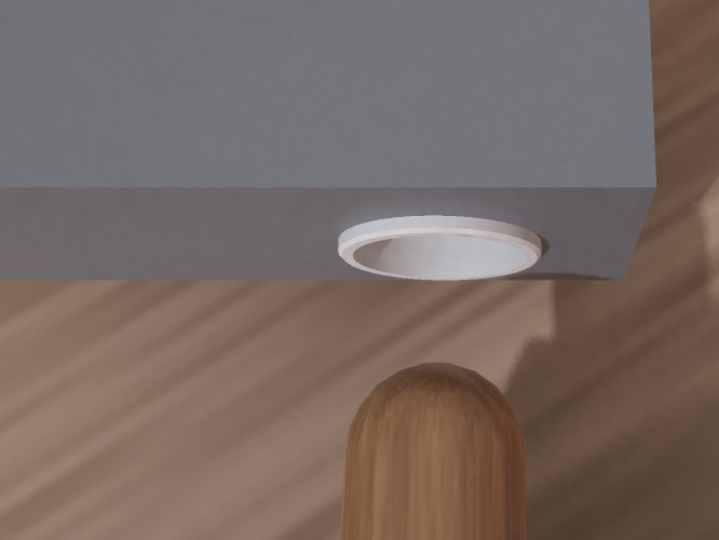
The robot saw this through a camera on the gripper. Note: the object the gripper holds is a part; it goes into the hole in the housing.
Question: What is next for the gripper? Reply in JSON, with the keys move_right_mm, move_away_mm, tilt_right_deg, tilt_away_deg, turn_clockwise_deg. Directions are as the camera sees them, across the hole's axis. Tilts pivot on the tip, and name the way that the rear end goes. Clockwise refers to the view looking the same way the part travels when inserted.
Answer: {"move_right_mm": 0.0, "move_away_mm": 0.0, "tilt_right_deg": 0, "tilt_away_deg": 0, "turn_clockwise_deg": 0}

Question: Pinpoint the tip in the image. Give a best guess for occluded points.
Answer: [437, 365]

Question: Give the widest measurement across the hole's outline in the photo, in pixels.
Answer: 173

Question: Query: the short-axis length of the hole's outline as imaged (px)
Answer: 42

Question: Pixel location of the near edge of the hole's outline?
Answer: [440, 235]

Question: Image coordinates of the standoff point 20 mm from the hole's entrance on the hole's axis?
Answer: [435, 457]

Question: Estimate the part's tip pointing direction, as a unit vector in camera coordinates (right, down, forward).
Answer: [0.00, -0.94, 0.35]

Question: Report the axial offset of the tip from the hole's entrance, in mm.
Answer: 11.0

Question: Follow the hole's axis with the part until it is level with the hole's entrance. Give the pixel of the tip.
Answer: [439, 258]

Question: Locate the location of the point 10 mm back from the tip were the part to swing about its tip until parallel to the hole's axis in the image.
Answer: [435, 468]

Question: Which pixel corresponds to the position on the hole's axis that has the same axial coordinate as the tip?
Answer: [437, 365]
